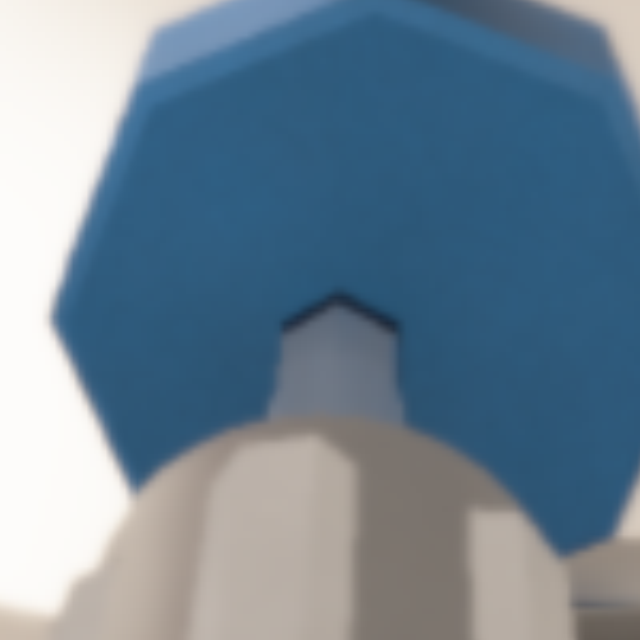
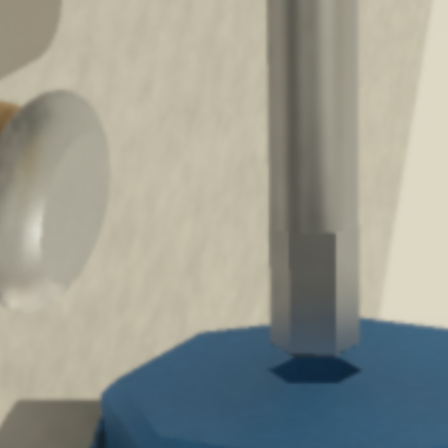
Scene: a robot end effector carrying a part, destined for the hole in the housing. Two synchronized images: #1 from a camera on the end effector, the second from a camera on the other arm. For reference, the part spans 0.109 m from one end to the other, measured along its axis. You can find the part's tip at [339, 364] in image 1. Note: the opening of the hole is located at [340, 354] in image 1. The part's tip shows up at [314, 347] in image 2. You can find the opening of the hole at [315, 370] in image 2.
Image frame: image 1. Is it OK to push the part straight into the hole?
Yes. It's lined up and straight, so push it straight in.
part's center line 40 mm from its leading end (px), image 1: [325, 615]
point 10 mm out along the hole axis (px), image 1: [337, 408]
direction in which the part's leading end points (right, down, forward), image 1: [-0.02, -0.30, 0.95]
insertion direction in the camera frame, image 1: [-0.02, -0.30, 0.95]
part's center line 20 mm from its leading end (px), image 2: [313, 94]
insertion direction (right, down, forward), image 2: [-0.01, 0.98, 0.20]
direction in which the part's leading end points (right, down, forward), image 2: [-0.01, 0.98, 0.20]
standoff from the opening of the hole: 1.9 mm
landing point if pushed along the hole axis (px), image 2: [315, 370]
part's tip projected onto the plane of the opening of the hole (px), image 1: [340, 354]
